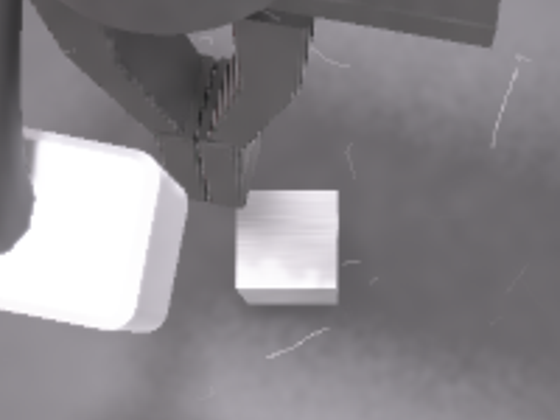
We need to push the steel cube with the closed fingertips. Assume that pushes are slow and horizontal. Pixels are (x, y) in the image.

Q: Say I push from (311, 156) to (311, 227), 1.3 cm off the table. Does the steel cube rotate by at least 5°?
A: Yes
